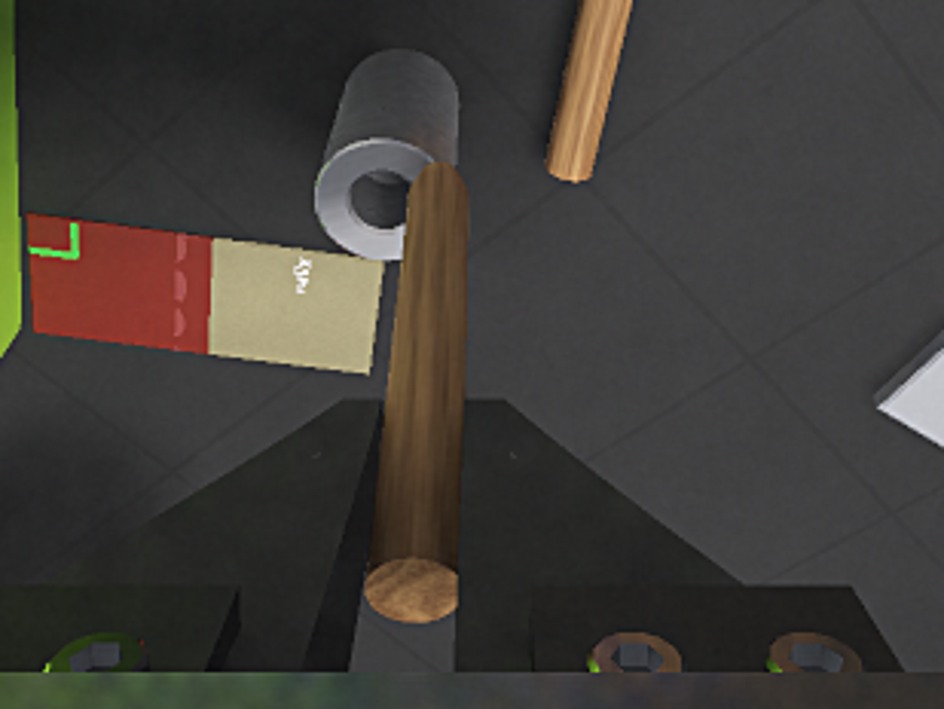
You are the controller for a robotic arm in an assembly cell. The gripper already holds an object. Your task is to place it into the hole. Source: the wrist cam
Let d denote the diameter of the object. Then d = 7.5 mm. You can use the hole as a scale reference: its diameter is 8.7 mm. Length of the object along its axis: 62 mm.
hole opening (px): [383, 203]
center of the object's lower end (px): [439, 178]
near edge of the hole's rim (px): [387, 174]
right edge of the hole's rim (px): [416, 207]
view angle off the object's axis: 31 degrees
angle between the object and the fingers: 21 degrees
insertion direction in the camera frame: [0.01, -0.46, 0.89]
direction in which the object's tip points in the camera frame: [0.00, -0.51, 0.86]
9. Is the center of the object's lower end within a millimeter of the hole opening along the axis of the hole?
yes
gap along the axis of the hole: 0 mm
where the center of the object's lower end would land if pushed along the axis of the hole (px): [439, 177]
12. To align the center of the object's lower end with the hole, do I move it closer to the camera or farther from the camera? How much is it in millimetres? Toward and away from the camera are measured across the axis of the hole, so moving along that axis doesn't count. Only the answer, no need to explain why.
5 mm farther
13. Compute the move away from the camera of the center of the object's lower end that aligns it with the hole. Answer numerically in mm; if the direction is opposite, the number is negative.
5
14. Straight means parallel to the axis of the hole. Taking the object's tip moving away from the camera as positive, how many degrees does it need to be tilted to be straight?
3°
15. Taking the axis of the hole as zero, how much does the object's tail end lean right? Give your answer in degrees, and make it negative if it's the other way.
1
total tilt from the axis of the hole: 3 degrees
